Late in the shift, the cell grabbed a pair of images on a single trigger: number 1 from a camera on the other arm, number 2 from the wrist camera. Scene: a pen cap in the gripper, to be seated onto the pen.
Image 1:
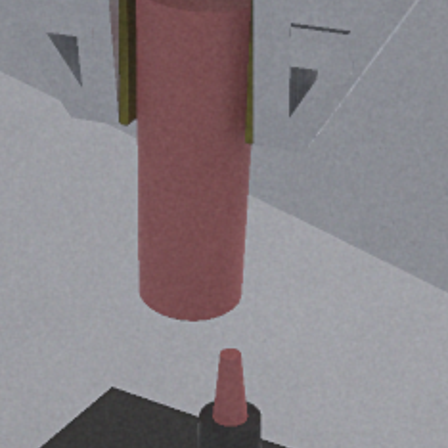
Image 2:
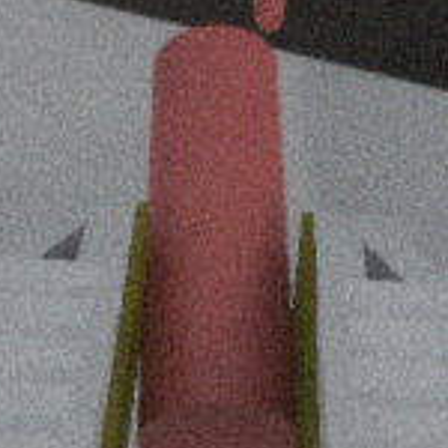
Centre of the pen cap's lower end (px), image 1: (190, 292)
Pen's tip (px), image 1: (230, 353)
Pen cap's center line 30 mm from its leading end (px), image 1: (198, 23)
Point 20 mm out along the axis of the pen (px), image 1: (231, 188)
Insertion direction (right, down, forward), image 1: [-0.07, 0.79, 0.61]
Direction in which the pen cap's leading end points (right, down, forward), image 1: [-0.12, 0.73, 0.67]
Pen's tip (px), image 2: (268, 21)
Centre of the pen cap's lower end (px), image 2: (215, 65)
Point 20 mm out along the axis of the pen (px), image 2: (263, 191)
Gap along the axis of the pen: 6.7 mm
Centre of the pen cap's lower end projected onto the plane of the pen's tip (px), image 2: (219, 14)
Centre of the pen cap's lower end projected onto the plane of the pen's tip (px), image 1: (191, 344)
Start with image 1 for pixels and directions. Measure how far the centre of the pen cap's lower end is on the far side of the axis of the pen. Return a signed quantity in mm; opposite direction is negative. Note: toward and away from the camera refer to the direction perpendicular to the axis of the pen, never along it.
2.0
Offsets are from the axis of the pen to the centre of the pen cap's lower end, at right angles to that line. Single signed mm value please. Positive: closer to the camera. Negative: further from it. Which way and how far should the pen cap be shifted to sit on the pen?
2.0
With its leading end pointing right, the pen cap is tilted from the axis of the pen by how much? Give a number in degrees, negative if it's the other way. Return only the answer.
-2.3
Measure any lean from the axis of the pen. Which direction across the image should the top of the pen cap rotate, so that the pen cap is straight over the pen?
Left
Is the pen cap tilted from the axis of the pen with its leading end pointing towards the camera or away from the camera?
Away
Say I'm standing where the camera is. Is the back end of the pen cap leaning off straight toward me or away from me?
Toward
